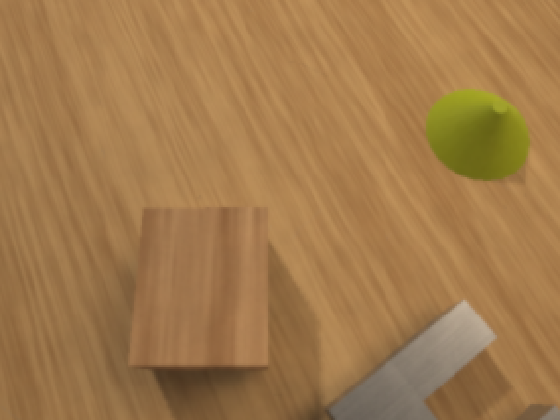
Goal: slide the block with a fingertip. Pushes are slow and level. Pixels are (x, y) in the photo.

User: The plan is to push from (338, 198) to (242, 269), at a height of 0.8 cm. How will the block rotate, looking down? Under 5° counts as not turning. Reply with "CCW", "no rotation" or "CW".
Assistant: CCW
